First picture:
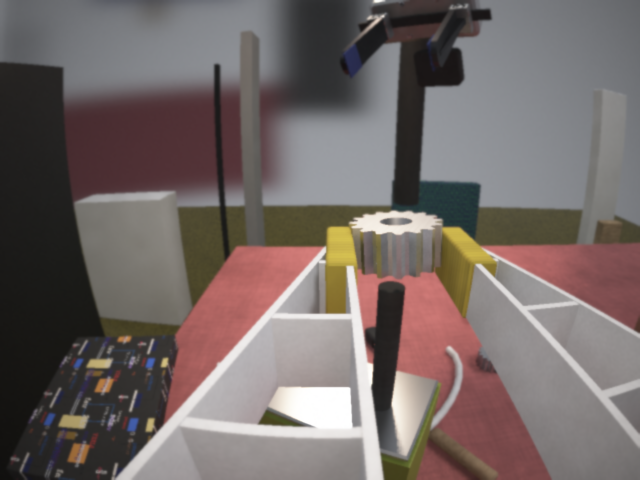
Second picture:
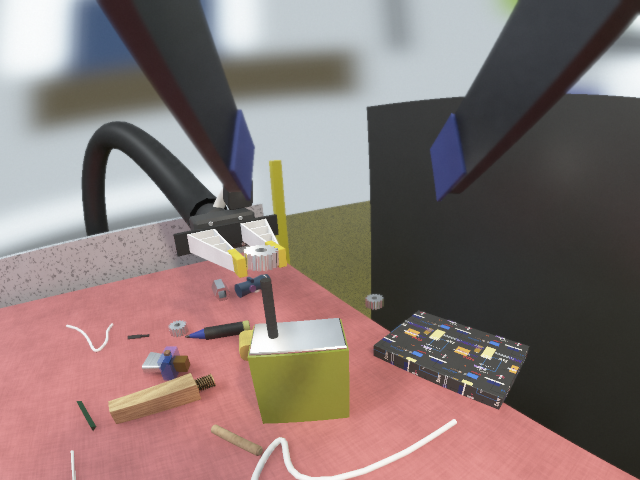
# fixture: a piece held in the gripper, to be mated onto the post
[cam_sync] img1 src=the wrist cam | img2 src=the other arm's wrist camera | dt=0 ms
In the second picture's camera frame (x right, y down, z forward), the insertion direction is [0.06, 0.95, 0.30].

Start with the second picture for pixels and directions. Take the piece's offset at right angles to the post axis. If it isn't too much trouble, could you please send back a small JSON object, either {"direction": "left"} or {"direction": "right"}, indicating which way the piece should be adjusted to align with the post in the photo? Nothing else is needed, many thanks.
{"direction": "right"}
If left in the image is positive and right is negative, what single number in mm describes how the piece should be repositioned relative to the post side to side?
-1.6 mm
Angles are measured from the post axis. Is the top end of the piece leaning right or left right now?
Right
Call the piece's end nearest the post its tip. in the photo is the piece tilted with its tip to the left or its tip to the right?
left
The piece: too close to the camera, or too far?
Too far
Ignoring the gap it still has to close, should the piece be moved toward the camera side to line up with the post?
Yes
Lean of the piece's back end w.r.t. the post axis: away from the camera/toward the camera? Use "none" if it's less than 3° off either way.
none
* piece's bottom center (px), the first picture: [396, 261]
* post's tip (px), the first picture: [391, 286]
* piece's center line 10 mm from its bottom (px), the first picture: [396, 230]
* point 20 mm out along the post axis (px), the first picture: [395, 229]
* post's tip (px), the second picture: [265, 279]
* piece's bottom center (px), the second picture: [261, 264]
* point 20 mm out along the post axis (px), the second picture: [262, 256]
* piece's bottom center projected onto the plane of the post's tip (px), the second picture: [263, 277]
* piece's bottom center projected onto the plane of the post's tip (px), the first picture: [394, 294]
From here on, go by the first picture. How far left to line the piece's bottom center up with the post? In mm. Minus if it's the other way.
1.0
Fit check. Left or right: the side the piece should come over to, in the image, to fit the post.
Left
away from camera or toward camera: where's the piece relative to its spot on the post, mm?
toward camera, 5.1 mm
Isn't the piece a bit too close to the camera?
Yes
